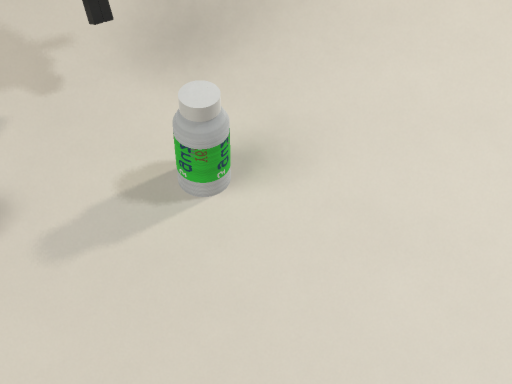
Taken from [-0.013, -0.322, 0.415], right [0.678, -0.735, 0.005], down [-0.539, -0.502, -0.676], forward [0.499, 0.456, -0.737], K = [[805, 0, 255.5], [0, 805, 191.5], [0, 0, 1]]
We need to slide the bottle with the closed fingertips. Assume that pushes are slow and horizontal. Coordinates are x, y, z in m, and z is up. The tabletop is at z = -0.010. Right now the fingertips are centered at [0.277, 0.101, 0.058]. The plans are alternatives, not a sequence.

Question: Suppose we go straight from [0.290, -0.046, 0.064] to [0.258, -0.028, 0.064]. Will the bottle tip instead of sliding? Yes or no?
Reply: Yes

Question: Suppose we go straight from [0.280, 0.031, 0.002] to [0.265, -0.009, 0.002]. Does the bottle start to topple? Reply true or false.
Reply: false
